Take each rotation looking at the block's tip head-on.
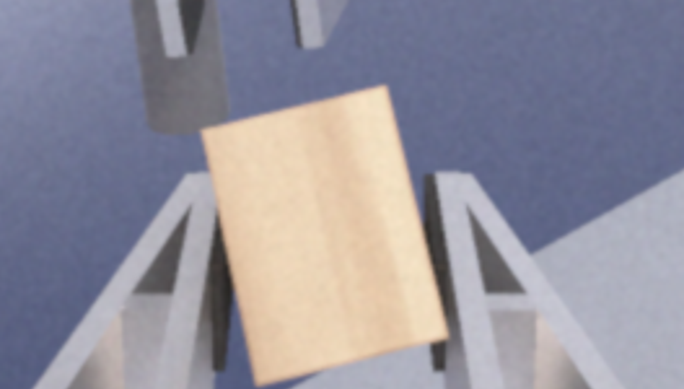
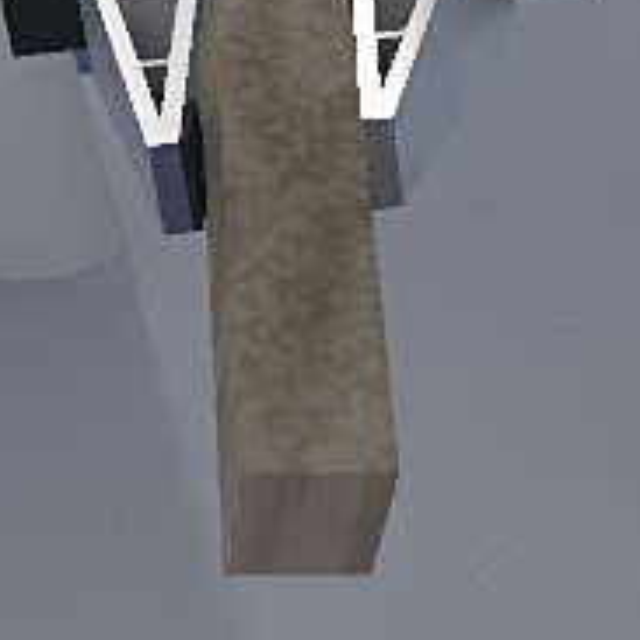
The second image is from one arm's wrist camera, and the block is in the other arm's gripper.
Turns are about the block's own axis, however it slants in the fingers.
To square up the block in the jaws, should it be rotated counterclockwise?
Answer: Yes
